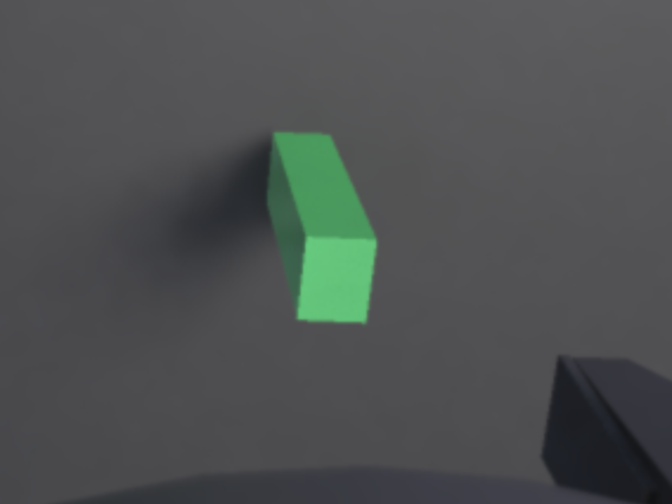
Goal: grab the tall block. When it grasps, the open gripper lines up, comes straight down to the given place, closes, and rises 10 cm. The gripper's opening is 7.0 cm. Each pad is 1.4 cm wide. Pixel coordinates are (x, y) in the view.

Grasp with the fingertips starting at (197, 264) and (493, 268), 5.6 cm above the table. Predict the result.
It's held firmly, and lifts cleanly.
